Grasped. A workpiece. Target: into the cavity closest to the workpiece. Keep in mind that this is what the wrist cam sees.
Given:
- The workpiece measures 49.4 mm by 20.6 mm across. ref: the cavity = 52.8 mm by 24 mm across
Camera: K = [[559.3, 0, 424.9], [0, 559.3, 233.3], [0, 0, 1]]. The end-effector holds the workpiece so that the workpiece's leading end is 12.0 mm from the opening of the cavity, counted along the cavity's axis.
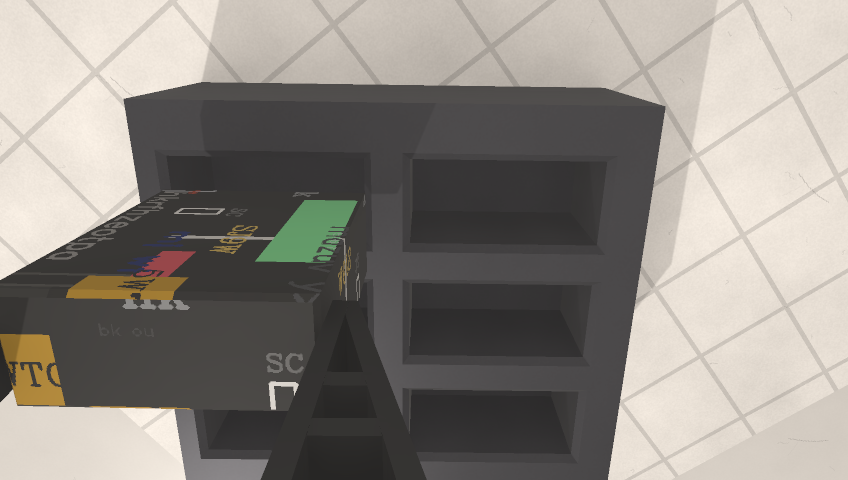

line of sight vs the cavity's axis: 23°

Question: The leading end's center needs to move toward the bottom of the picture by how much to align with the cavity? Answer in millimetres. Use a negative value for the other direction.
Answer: -4

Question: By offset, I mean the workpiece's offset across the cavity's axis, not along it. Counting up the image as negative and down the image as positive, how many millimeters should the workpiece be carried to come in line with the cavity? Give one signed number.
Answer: -4 mm

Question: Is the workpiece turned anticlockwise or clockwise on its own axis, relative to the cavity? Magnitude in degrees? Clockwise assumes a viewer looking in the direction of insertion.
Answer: 0°
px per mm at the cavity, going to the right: 3.7
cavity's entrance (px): (266, 202)
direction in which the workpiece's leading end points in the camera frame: [0.01, -0.32, 0.95]
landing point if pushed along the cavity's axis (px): (280, 215)
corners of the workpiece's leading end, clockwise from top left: (170, 192), (361, 195), (363, 265), (180, 262)
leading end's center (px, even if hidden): (269, 229)
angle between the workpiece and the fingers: 2°

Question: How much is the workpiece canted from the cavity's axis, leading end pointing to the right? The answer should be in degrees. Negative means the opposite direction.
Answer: 1
